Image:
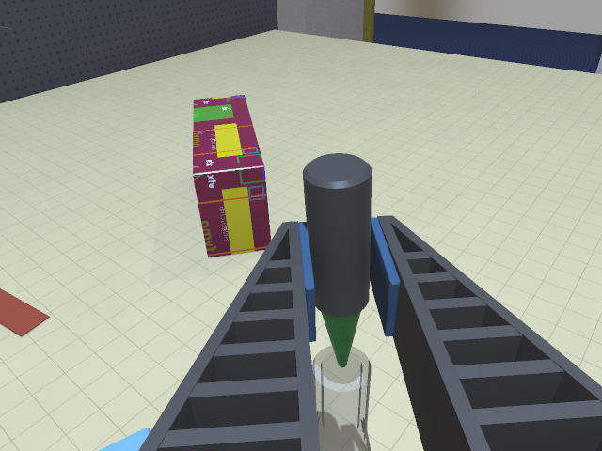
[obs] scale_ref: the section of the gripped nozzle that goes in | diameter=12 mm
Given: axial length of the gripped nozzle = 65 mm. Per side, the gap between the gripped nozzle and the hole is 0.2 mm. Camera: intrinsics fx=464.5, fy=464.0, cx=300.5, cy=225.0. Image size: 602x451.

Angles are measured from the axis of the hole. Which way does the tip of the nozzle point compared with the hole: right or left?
Right
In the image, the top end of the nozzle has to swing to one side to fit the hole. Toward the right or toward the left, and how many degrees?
Toward the right, 2°
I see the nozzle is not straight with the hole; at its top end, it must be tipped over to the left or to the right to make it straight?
It must be tipped to the right.
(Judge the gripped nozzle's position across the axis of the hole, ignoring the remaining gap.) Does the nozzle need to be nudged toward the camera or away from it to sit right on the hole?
Away from it
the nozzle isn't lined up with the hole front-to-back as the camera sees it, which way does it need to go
back, away from the camera
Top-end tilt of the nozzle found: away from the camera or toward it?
The top end is tilted 2° toward the camera.
